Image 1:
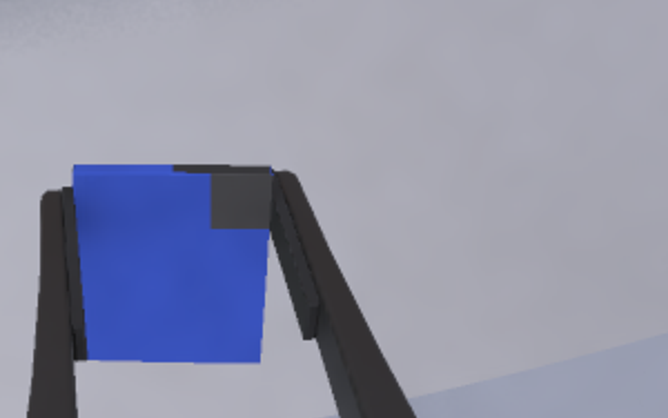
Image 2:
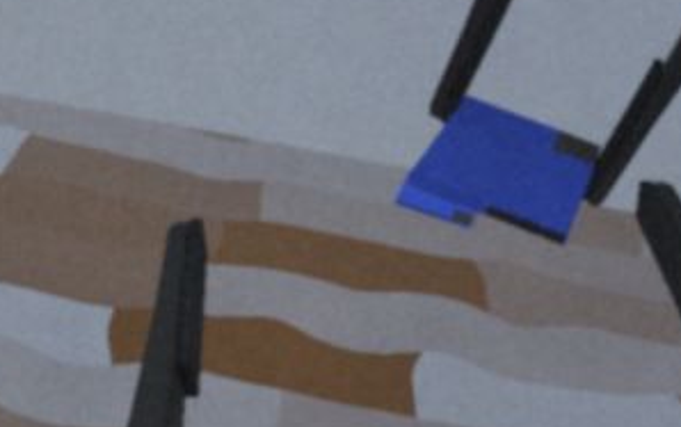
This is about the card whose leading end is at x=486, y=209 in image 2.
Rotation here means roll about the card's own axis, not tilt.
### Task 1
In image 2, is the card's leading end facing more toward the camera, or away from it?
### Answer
toward

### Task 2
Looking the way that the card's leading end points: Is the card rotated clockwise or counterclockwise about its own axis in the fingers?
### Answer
clockwise

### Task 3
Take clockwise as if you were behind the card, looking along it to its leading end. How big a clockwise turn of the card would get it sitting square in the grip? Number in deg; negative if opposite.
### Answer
-9
